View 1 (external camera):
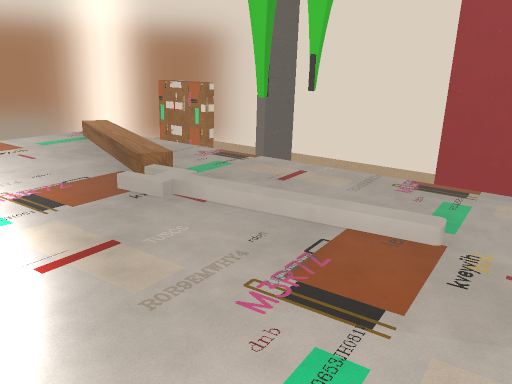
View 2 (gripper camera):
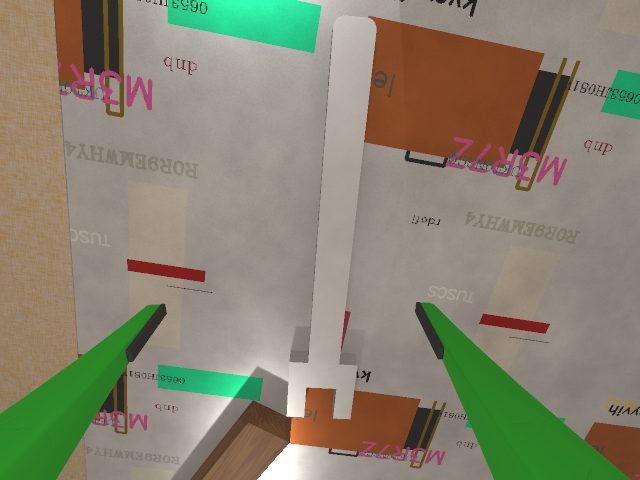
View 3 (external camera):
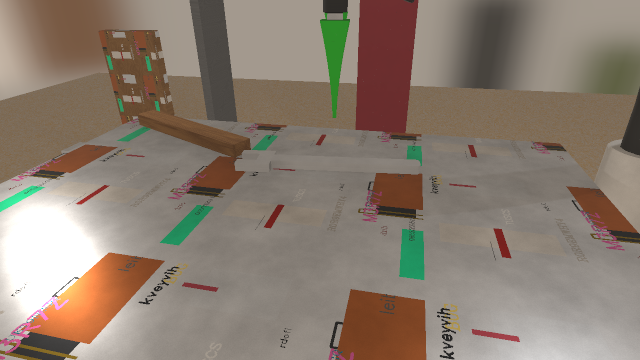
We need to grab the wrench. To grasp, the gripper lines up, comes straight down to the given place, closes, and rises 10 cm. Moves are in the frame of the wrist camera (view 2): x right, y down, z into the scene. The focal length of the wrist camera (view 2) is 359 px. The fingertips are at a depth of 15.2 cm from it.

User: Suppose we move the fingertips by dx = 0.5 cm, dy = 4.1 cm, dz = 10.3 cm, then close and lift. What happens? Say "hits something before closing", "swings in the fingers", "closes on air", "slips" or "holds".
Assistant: swings in the fingers
